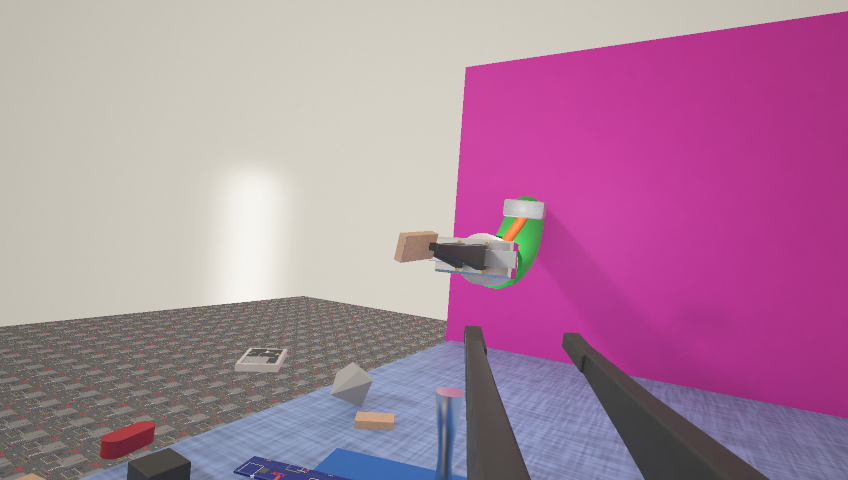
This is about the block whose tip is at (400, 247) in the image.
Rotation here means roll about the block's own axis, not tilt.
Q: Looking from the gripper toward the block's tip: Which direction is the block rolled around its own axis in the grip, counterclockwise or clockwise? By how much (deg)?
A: counterclockwise, 16.2°
